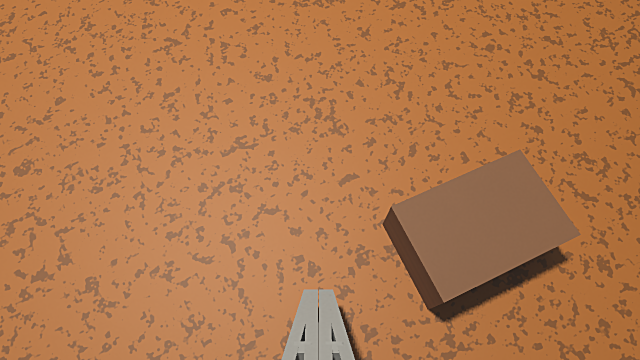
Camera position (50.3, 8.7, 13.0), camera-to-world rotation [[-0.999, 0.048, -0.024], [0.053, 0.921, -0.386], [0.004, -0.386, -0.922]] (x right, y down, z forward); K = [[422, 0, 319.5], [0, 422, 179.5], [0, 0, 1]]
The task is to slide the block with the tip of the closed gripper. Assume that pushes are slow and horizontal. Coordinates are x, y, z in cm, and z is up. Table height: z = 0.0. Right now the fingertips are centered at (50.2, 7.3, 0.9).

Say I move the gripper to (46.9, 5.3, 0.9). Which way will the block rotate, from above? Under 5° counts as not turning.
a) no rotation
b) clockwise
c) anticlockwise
b
